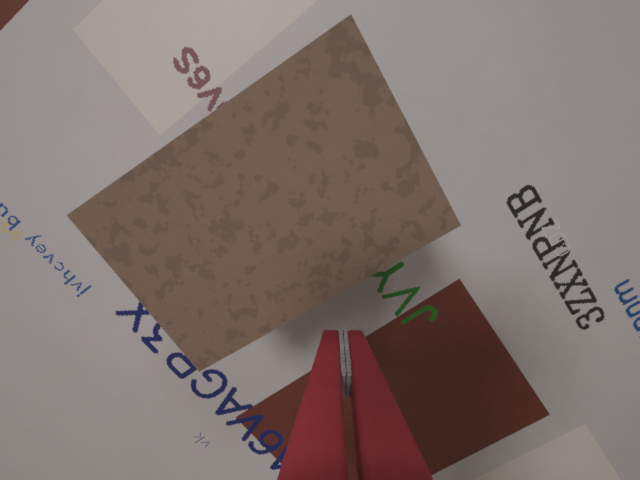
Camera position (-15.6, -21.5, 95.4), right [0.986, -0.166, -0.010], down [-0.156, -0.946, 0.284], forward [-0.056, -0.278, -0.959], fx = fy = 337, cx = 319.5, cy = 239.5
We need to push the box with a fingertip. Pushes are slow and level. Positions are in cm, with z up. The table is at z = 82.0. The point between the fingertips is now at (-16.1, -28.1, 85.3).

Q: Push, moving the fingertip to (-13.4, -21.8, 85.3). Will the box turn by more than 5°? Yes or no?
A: Yes
